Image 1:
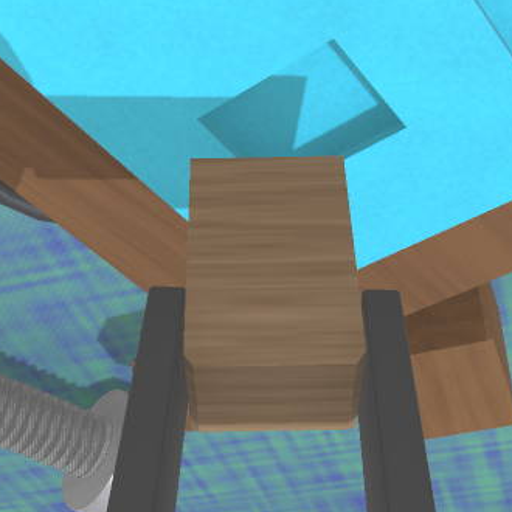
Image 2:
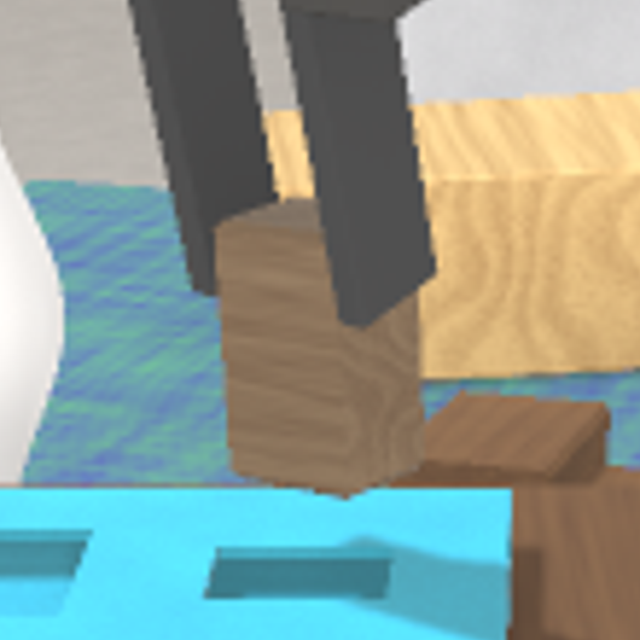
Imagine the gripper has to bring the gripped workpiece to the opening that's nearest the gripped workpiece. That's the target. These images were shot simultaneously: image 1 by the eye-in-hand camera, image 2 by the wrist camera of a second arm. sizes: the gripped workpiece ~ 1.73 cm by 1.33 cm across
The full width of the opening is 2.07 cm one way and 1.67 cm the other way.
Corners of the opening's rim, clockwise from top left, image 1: (196, 119), (333, 38), (406, 127), (274, 195)
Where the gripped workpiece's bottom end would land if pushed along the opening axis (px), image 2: (328, 579)
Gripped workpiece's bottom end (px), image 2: (327, 474)
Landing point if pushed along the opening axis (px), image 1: (268, 124)
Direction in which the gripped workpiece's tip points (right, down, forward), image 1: [-0.01, -0.75, 0.66]
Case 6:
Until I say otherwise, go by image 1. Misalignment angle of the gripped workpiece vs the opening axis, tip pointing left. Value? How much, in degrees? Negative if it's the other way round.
3
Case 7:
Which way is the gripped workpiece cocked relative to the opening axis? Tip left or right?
Left
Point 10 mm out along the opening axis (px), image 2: (298, 488)
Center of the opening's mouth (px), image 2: (299, 571)
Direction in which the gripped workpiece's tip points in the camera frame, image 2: [0.10, 0.89, 0.45]
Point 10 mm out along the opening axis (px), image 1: (302, 178)
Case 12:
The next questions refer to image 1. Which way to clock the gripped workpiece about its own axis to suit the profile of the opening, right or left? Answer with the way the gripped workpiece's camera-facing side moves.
Left
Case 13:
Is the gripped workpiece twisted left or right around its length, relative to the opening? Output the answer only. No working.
Right
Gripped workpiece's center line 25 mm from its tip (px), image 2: (315, 251)
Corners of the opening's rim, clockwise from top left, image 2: (217, 545), (393, 545), (386, 599), (201, 598)
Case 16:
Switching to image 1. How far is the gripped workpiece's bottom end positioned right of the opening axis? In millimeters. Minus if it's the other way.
-4.2
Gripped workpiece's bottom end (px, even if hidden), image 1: (266, 193)
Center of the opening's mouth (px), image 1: (301, 123)
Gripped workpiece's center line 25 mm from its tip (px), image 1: (273, 366)
